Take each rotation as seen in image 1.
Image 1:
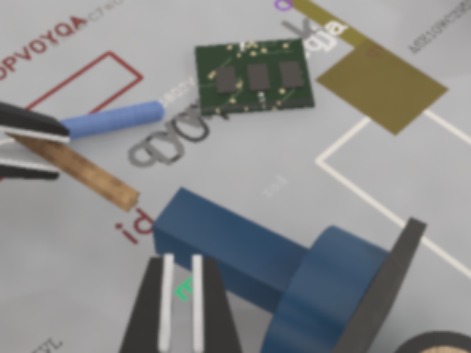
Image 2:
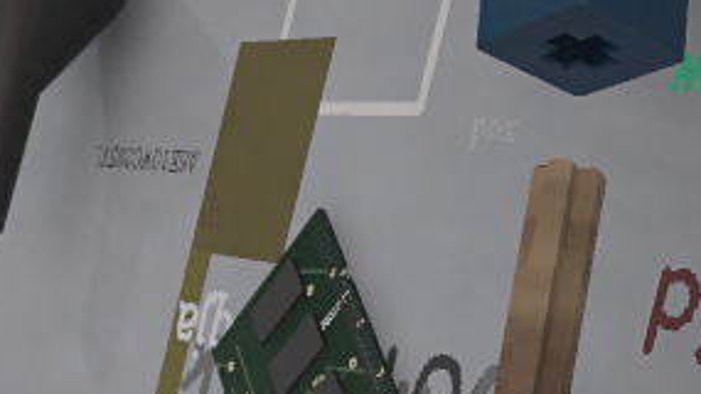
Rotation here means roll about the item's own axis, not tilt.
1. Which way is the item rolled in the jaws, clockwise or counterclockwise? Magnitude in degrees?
19 degrees clockwise
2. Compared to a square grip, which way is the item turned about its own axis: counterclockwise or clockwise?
Clockwise
